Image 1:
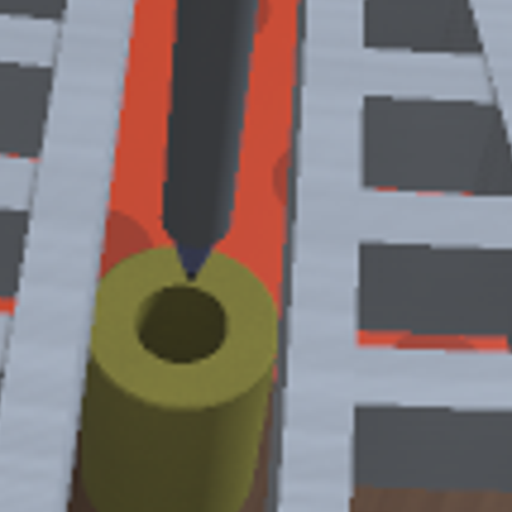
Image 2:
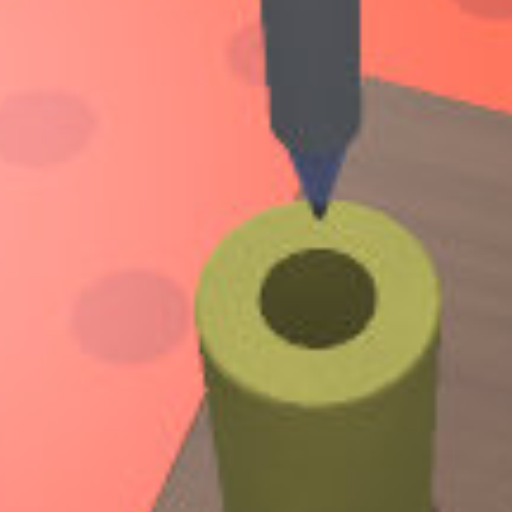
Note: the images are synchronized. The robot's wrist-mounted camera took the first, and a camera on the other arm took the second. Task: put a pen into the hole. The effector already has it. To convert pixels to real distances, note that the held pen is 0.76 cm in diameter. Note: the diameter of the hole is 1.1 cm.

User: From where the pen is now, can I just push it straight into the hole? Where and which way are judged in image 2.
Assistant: Yes. It's lined up and straight, so slide it straight in.
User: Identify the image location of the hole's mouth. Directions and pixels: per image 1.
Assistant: (181, 324)
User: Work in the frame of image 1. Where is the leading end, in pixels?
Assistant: (190, 279)
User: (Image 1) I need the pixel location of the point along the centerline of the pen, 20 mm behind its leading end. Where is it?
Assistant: (199, 187)
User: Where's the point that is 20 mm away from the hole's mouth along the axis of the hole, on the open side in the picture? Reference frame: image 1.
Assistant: (189, 240)
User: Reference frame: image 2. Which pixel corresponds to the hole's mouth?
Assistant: (317, 297)
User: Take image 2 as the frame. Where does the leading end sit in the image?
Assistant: (319, 217)
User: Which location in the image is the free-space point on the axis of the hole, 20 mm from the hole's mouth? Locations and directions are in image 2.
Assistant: (311, 165)
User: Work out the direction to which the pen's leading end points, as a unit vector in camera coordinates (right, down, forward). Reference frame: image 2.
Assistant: [0.01, 0.62, 0.78]
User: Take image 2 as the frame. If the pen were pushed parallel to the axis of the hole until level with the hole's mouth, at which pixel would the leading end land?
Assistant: (322, 292)
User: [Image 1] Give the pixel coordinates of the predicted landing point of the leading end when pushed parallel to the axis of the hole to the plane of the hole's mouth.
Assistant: (185, 327)
